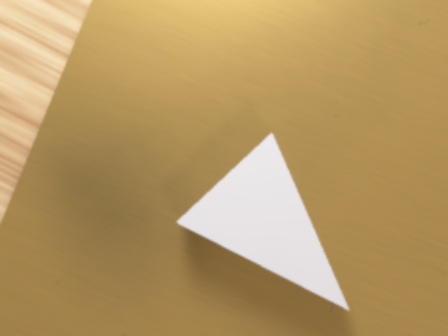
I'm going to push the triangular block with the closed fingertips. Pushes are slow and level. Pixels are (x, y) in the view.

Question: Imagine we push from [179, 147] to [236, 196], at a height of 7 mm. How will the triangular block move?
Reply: It slides along with almost no turn.
